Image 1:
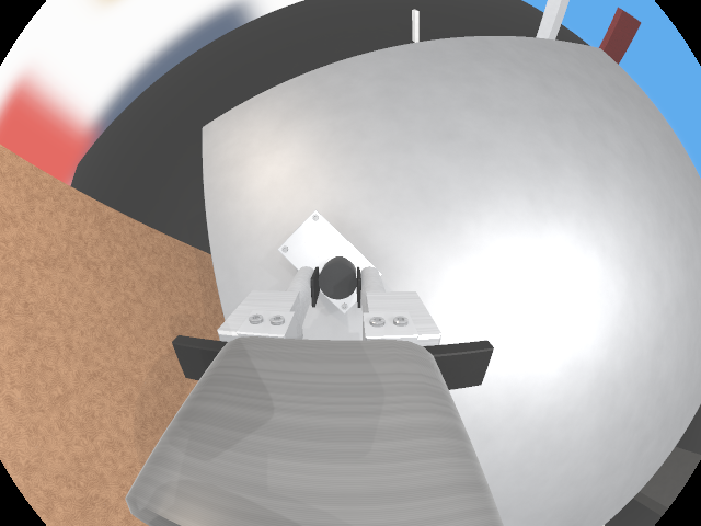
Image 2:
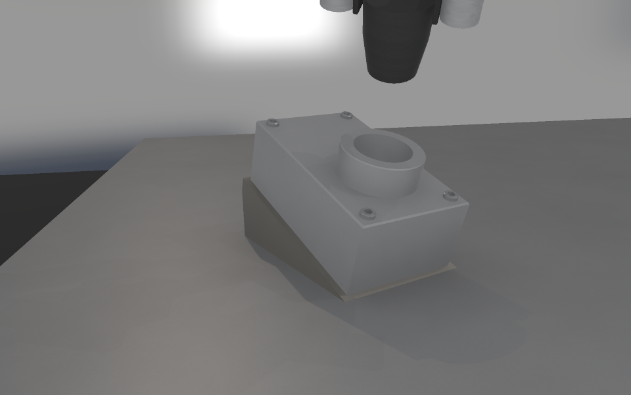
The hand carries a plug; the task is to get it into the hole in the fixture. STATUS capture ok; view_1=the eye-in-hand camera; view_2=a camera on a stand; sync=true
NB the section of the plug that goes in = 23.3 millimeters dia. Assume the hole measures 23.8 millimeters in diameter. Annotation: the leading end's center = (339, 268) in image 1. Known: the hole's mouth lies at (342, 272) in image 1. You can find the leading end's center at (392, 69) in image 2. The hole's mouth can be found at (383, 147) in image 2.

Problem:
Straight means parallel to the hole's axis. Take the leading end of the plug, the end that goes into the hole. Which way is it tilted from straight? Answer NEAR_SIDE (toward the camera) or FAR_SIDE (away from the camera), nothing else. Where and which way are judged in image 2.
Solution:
FAR_SIDE
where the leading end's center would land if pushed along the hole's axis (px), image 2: (375, 140)
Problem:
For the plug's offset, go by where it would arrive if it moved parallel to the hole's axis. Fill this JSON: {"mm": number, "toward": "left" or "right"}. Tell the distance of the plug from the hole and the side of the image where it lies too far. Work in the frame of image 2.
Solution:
{"mm": 4, "toward": "left"}
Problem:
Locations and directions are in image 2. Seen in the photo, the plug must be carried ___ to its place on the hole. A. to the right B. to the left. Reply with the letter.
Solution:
A
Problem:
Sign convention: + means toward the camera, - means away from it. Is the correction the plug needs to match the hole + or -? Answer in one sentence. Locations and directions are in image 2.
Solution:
The correction is +.
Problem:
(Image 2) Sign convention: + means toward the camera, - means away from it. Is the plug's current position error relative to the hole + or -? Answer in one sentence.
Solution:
The error is -.
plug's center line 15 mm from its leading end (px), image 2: (396, 32)
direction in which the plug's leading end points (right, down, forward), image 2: [0.01, 0.69, 0.73]
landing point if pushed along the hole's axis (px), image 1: (338, 267)
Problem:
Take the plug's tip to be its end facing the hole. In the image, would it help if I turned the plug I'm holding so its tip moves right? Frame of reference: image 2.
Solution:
No
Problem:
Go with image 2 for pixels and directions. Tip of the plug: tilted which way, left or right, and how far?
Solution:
6° to the right
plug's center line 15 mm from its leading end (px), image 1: (338, 274)
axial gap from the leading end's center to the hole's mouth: 3.0 cm
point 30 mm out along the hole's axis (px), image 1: (344, 273)
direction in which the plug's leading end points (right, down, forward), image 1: [0.00, -0.28, 0.96]
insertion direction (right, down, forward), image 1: [-0.08, 0.01, 1.00]
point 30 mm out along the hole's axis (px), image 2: (400, 73)
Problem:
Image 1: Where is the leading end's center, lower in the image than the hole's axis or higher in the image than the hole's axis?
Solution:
higher
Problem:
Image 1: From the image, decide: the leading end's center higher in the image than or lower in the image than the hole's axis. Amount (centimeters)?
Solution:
higher, 0.4 cm
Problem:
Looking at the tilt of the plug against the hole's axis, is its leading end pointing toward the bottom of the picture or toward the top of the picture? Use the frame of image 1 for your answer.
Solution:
up
